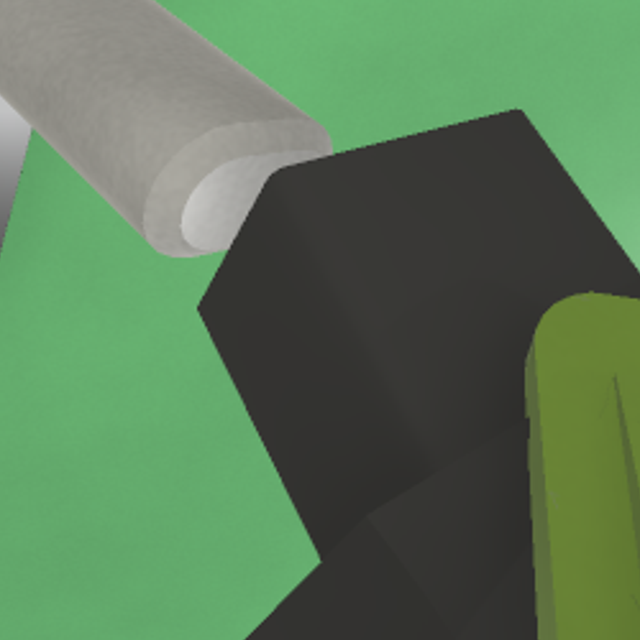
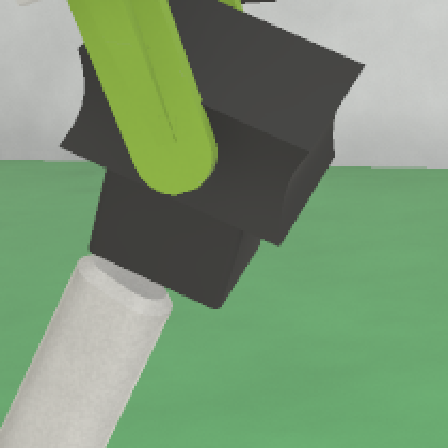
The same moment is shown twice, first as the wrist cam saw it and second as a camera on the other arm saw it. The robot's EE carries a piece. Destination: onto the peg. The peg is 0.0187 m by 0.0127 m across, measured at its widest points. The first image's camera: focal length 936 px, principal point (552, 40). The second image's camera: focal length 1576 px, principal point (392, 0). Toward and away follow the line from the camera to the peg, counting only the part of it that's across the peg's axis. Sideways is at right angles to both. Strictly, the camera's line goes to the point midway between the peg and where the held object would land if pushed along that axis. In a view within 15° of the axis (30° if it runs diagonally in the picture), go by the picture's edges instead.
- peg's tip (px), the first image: (260, 198)
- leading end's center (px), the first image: (367, 203)
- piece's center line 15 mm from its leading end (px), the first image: (461, 358)
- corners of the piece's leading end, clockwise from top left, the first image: (269, 168), (526, 104), (433, 227), (190, 312)
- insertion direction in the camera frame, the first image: [-0.75, -0.42, 0.50]
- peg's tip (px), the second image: (129, 275)
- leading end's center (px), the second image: (175, 247)
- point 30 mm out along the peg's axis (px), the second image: (199, 128)
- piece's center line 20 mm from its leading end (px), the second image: (197, 164)
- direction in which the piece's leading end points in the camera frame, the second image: [-0.26, 0.79, 0.56]
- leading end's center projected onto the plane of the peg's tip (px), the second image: (158, 283)
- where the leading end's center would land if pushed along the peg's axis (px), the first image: (310, 158)
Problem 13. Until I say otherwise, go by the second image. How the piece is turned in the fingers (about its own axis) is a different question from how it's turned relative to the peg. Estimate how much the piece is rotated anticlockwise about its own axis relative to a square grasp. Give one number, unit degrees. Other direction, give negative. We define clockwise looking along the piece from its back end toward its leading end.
-1
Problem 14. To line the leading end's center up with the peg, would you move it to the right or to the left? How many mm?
5.1 mm left
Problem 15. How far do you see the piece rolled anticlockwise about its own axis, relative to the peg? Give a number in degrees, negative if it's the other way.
11
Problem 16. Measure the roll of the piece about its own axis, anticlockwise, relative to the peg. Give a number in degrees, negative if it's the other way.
11
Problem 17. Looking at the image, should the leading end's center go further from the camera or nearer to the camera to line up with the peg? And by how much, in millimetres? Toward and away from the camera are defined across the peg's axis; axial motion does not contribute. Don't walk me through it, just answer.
1.7 mm nearer
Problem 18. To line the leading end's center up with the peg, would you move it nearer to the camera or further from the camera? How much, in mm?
1.7 mm nearer
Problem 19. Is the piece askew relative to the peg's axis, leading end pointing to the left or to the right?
right
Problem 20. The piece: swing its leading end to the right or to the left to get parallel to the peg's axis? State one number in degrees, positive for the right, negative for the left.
-8
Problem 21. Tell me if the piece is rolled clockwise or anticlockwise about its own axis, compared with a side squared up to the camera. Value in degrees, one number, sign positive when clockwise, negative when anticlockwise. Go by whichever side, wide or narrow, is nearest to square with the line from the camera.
15
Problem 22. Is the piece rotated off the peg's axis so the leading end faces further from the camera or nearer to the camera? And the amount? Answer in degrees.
21° further
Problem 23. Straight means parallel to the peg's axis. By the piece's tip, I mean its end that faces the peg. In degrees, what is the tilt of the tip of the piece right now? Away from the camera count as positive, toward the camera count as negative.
+21°
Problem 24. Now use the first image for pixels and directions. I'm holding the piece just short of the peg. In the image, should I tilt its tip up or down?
Down
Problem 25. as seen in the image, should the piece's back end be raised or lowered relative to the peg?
it should be raised.
